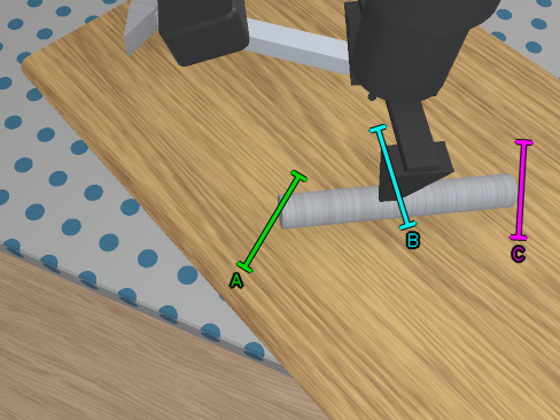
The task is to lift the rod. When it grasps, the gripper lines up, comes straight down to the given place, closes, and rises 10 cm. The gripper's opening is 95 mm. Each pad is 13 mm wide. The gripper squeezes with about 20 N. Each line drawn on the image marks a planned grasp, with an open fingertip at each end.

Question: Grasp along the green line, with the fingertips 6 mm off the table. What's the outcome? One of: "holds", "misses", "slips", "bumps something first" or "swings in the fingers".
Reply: slips
